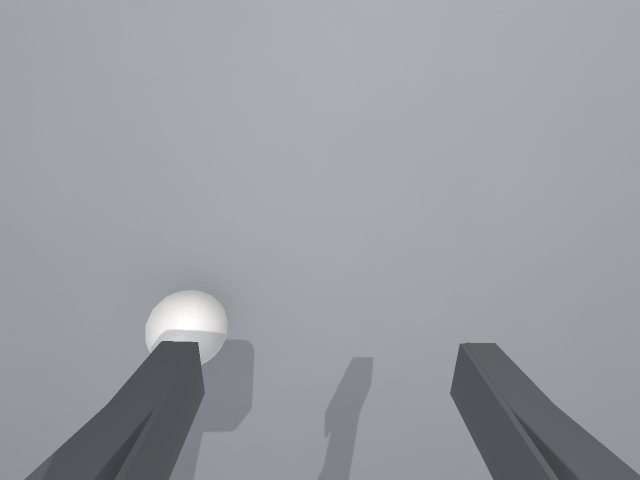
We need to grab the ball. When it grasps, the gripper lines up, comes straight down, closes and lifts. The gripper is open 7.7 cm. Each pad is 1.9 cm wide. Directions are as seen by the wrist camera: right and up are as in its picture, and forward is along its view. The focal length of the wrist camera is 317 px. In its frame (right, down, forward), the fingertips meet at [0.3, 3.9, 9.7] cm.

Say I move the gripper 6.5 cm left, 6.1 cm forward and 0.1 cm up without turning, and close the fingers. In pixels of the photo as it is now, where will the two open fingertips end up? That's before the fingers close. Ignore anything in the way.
[117, 316] and [272, 317]

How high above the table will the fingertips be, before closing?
0.7 cm

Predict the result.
It's held firmly, and lifts cleanly.

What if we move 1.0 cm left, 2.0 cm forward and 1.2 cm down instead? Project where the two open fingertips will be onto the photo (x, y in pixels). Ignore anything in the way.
[193, 377] and [403, 378]

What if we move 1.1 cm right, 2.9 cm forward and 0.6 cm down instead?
[257, 352] and [451, 353]

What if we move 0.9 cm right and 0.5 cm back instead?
[227, 375] and [493, 375]

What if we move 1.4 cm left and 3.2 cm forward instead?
[196, 335] and [385, 336]

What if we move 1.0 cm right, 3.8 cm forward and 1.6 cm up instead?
[259, 293] and [441, 294]

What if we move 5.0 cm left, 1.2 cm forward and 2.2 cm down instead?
[68, 417] and [294, 417]

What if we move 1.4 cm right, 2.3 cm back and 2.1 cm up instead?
[225, 317] and [554, 319]

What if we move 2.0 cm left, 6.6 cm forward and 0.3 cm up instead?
[211, 310] and [362, 311]
